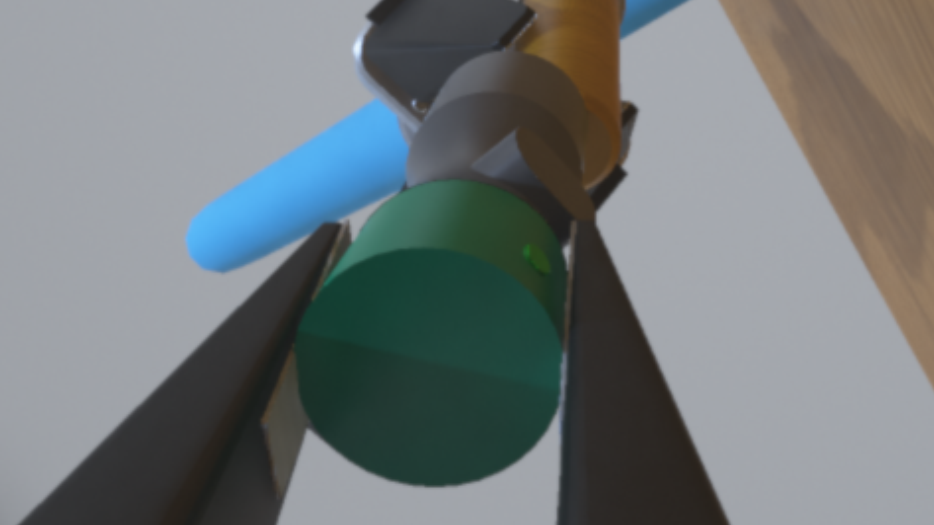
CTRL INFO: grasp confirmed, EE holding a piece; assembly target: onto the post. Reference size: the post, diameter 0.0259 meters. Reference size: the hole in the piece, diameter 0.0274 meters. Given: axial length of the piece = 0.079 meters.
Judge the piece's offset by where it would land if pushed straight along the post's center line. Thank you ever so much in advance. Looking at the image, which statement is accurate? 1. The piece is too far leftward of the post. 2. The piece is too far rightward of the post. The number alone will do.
1

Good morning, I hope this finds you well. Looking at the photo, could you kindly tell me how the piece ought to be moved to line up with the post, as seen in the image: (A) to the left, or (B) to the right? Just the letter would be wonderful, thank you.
B

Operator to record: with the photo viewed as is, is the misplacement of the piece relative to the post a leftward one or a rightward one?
Leftward

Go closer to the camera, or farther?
Farther.

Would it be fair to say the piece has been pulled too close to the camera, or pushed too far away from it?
pulled

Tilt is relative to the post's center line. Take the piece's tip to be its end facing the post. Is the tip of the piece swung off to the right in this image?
Yes.

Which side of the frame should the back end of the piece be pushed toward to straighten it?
Right

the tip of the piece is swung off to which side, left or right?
right

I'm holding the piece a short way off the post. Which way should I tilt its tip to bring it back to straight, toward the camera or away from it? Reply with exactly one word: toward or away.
toward
